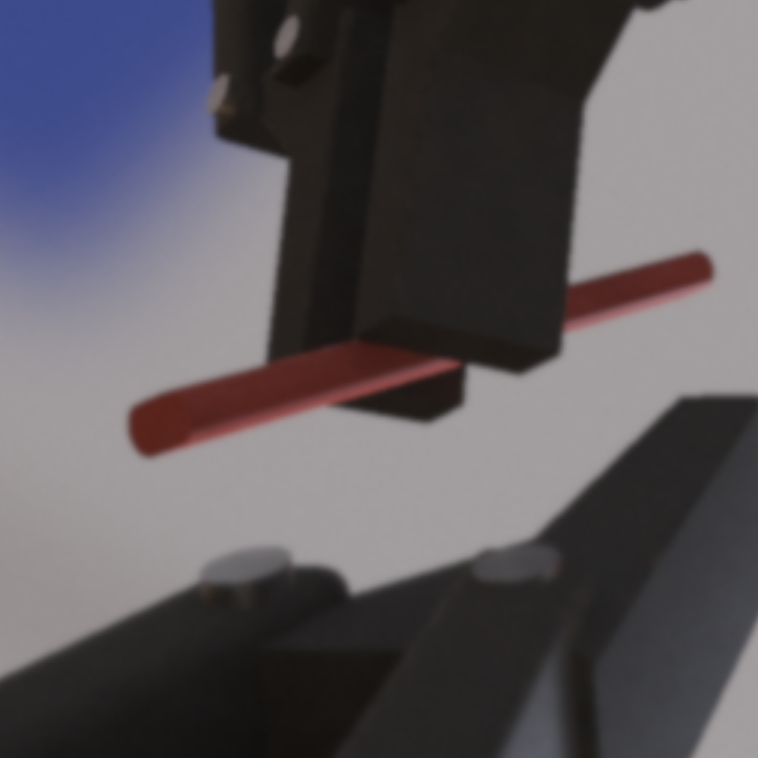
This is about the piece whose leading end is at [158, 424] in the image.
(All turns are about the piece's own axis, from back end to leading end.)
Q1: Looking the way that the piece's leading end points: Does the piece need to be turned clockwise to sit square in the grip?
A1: Yes
